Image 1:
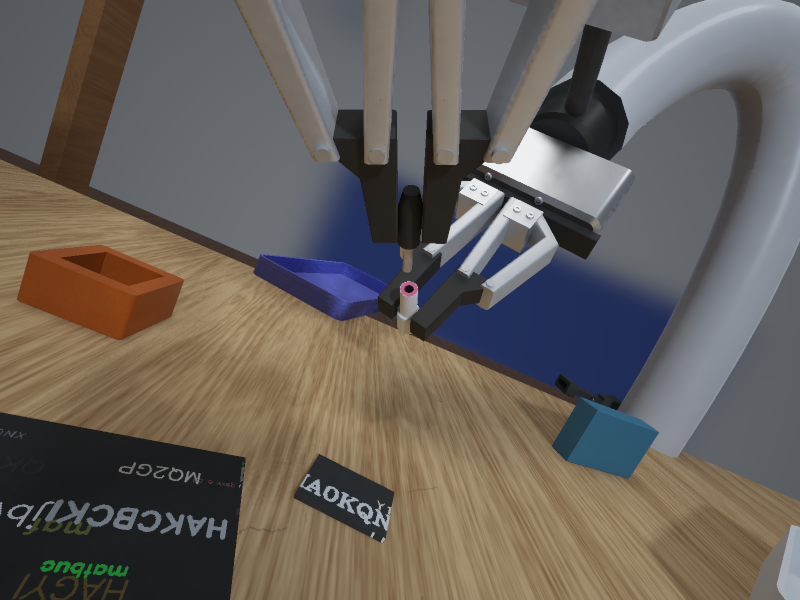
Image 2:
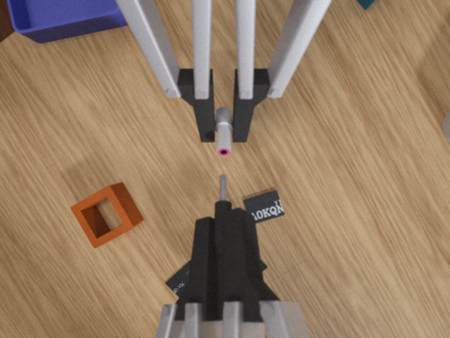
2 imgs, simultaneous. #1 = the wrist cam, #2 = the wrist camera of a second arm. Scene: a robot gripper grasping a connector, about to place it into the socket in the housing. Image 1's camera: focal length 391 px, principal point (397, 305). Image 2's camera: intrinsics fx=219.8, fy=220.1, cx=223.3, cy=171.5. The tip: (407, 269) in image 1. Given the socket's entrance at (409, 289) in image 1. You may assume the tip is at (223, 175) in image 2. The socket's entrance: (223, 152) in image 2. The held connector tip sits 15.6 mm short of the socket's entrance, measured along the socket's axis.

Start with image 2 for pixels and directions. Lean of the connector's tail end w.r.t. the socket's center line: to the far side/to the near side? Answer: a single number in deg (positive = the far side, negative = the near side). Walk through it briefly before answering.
If it were straight, the connector would be seen about 58° from end-on
It's seen about 56° from end-on
Its tail end leans 58 - 56 = 2° to the near side, so its tip points to the far side
So: -2
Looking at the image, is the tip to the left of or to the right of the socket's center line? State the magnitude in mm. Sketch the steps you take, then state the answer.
Tip at (223, 175), socket at (223, 152)
Gap along the axis ≈ 15.6 mm
Pushed straight in, it lands at (223, 153)
Its miss has a component of 0.5 px left
Scale that way ≈ 1.66 px/mm
Offset = 0.5 / 1.66 = 0.3 mm
So: left, 0.3 mm
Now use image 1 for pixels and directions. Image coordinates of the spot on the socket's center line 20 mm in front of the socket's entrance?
(409, 262)
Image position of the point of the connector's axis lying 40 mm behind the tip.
(411, 197)
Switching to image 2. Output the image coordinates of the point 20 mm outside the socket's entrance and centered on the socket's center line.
(223, 180)
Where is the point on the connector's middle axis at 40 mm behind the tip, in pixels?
(223, 247)
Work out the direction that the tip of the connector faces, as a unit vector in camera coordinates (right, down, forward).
[0.00, -0.82, 0.57]
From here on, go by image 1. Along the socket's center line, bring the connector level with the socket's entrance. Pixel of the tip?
(406, 290)
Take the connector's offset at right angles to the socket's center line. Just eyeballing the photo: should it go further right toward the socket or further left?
It should go further right.
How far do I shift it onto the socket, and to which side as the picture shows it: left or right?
1.0 mm to the right
